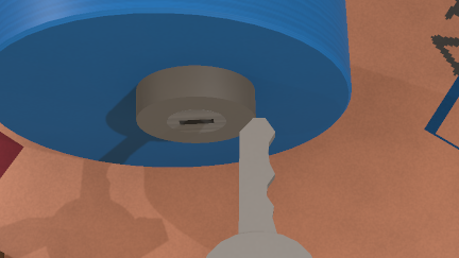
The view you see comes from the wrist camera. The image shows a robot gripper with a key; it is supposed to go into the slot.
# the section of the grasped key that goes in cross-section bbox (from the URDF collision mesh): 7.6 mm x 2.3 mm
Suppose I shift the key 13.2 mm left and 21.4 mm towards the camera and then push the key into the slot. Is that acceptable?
No. That move goes the wrong way. Tilt the key's rear end 2° right and 4° away from the camera, pivoting on its leading end. Move the key 13.2 mm left and 21.4 mm away from the camera. Then push it straight in.
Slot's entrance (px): (196, 121)
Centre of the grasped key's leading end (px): (259, 120)
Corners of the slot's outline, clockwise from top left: (178, 120), (213, 118), (214, 123), (180, 124)
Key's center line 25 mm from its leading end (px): (259, 242)
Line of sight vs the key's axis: 64°
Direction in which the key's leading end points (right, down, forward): [0.00, -0.96, 0.26]
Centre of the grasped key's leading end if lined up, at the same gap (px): (197, 158)
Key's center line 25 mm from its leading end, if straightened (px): (264, 244)
